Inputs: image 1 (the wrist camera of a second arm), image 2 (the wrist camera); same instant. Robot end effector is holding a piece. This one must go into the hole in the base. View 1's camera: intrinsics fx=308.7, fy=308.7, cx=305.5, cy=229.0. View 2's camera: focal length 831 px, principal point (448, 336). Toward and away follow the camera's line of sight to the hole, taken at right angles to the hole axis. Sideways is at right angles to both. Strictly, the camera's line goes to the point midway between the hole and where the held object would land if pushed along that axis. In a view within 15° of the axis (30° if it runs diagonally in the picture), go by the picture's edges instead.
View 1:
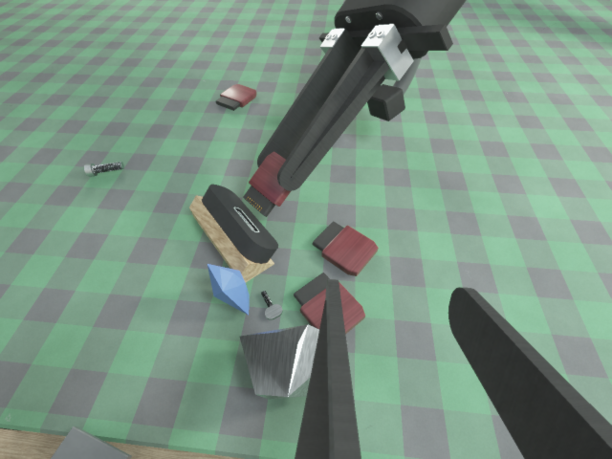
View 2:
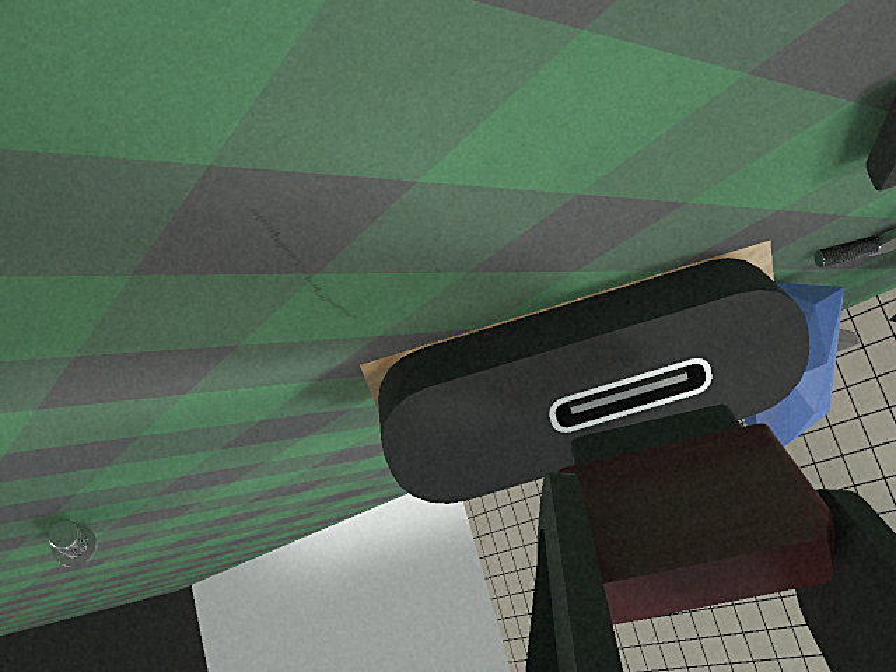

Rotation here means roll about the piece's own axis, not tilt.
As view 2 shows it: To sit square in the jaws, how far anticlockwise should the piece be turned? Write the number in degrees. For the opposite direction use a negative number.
-18
